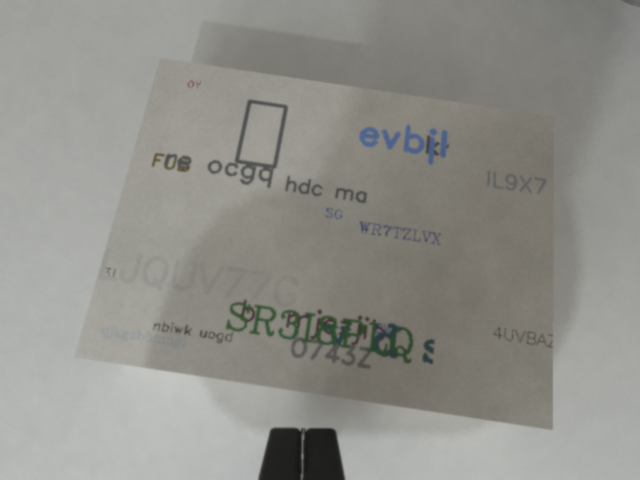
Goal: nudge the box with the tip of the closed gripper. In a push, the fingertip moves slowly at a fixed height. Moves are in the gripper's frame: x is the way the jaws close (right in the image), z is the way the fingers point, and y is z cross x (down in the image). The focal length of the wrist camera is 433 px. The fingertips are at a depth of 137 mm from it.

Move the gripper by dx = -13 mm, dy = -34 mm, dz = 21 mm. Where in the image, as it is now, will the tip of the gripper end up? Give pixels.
(266, 325)

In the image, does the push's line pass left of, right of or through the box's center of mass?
Left of it

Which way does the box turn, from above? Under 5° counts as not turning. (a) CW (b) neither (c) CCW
a
